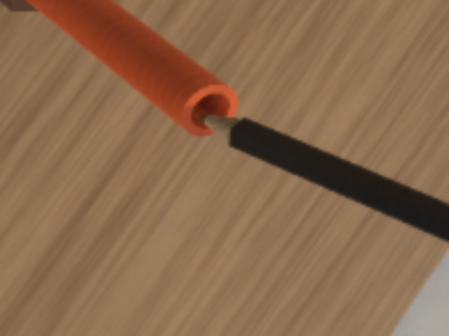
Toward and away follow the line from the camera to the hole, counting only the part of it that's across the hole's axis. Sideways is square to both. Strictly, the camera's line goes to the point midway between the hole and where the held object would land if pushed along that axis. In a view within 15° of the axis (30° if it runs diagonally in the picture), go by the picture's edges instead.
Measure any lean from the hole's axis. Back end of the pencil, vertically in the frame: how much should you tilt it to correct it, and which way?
12.4°, down
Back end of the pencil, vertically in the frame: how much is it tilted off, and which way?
12.4°, up
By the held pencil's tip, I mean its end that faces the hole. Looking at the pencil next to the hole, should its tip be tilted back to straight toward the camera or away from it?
Its tip should be tilted back away from the camera.
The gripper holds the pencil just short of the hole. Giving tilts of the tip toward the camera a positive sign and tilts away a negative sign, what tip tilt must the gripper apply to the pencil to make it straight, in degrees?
-3.2°
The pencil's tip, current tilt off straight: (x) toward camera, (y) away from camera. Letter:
x
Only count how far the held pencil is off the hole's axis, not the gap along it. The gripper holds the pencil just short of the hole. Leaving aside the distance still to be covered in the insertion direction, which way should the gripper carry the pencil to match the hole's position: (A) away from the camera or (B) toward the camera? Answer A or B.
A
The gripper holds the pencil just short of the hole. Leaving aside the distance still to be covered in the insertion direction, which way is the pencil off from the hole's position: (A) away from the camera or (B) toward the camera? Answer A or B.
B
